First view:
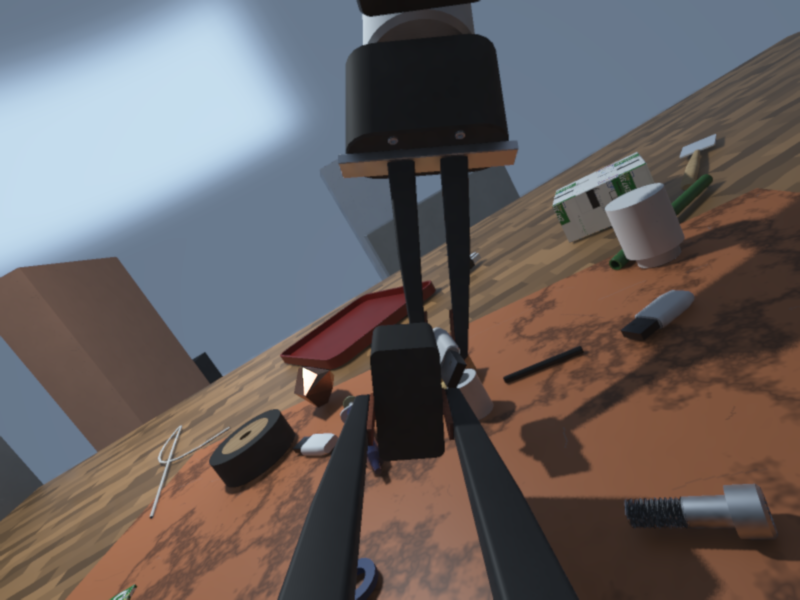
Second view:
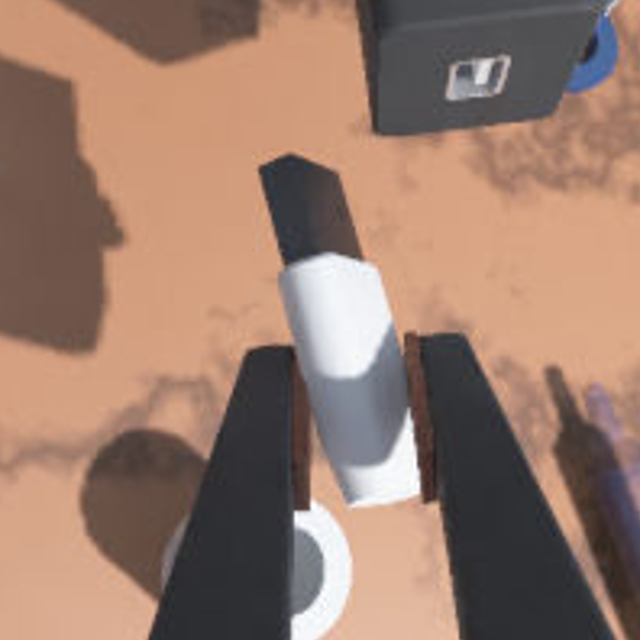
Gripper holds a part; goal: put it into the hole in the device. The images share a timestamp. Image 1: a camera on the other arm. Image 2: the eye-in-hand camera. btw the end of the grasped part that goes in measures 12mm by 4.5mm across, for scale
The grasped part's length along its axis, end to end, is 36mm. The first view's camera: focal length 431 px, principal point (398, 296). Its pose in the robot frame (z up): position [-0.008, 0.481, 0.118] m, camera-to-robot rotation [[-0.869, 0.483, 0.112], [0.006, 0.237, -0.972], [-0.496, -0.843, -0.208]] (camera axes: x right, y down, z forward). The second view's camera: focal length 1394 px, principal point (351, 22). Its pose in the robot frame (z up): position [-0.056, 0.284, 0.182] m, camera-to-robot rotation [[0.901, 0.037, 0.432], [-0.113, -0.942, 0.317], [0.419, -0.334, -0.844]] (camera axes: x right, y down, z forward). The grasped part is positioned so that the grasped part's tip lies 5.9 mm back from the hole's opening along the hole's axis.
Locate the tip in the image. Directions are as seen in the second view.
(298, 168)

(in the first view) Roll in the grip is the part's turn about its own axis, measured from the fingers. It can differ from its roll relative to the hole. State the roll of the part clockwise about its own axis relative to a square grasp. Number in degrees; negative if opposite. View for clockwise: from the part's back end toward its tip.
-25

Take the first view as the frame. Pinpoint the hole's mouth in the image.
(405, 370)

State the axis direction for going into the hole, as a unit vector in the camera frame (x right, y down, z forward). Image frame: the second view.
[-0.12, -0.94, 0.33]

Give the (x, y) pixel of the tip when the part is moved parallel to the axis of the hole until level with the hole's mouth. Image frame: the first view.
(459, 382)

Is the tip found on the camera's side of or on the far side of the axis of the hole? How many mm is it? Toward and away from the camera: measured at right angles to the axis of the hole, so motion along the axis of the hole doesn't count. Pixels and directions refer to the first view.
9.6 mm to the far side

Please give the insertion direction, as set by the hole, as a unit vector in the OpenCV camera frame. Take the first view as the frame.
[0.02, 0.25, -0.97]

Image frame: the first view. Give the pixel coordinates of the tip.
(456, 376)

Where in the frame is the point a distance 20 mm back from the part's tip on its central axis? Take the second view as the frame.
(347, 341)

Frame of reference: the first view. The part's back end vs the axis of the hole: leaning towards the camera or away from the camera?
Towards

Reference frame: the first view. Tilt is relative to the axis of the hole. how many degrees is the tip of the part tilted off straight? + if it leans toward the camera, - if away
-6°

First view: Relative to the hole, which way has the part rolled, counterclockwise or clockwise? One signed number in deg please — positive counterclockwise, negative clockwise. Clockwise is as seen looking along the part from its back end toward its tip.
24

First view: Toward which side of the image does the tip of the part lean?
Right

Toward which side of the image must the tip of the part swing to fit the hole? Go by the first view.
Left

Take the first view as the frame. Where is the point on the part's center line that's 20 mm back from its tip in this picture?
(443, 354)

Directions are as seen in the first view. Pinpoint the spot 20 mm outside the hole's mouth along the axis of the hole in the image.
(404, 351)

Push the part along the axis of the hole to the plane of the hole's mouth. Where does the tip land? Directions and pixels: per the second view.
(293, 118)

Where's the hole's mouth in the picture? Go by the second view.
(477, 78)

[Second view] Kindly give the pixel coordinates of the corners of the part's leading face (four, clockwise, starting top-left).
(255, 166), (291, 151), (339, 170), (305, 185)

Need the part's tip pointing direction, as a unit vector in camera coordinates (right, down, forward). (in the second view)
[-0.27, -0.87, 0.40]

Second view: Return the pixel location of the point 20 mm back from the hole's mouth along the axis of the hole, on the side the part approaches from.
(506, 261)
